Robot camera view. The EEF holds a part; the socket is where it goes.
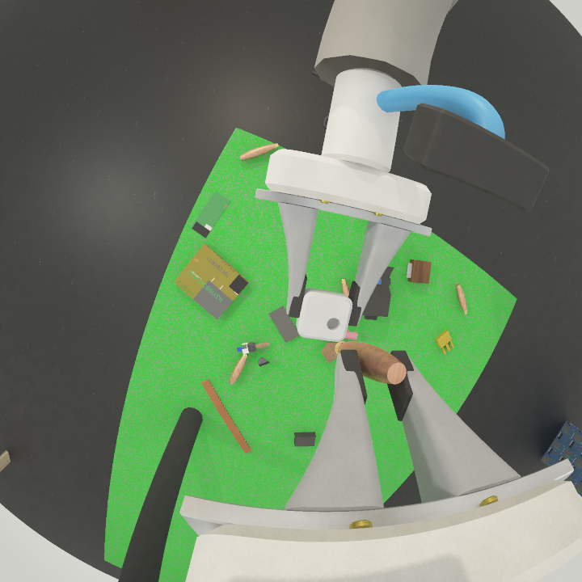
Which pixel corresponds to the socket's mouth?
x=333, y=324
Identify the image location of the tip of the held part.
x=340, y=347
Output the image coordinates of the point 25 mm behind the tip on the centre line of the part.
x=357, y=355
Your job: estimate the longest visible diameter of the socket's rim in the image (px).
13
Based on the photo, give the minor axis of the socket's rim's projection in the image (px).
12
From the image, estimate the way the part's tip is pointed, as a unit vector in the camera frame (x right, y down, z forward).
[-0.16, 0.04, 0.99]
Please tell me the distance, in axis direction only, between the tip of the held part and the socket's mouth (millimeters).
27.5
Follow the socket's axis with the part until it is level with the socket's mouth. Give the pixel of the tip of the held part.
x=331, y=332
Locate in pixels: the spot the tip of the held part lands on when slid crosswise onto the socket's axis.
x=343, y=339
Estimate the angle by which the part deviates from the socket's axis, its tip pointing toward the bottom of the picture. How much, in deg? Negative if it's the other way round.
13.1
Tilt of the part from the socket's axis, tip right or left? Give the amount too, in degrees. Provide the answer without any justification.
6.5° left
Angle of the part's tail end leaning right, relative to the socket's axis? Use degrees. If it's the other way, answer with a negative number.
6.5
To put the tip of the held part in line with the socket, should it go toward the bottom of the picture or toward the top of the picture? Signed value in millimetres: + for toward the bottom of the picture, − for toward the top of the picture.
-5.5
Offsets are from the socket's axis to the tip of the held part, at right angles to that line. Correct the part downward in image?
No
